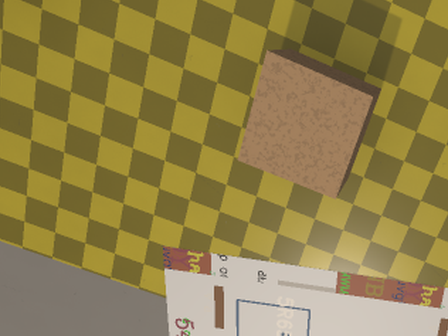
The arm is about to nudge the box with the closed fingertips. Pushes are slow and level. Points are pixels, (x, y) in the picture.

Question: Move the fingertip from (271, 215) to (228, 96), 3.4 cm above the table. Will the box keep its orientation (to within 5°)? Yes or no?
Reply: No
